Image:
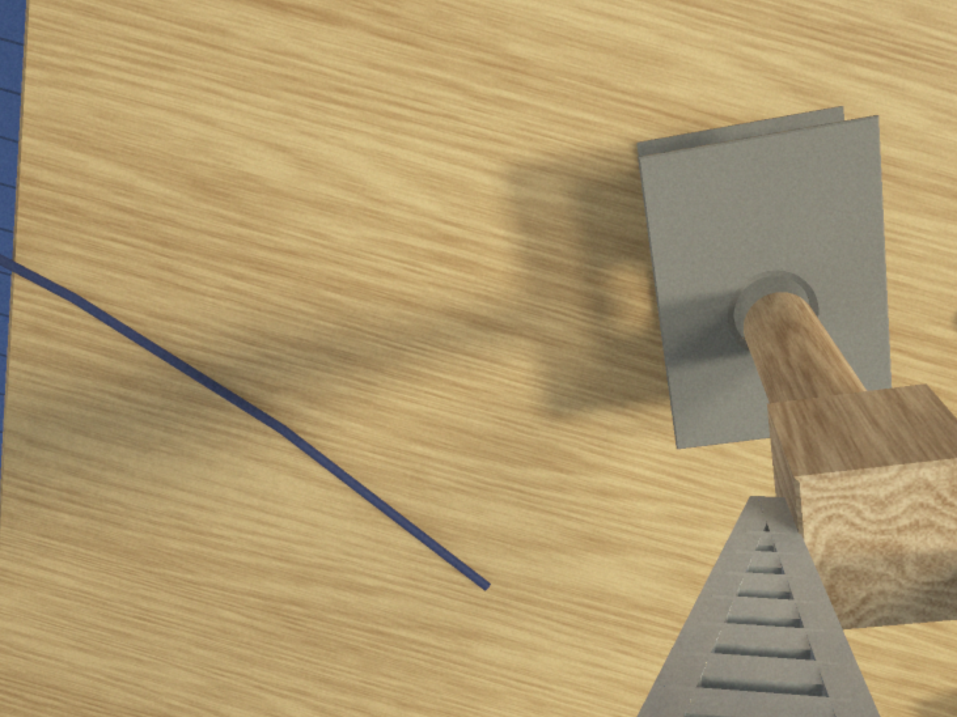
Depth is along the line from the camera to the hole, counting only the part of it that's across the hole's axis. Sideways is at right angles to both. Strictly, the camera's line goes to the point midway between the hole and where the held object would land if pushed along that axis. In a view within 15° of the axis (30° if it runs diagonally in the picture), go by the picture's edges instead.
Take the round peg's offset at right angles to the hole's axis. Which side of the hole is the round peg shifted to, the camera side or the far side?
The far side, 0.7 mm.
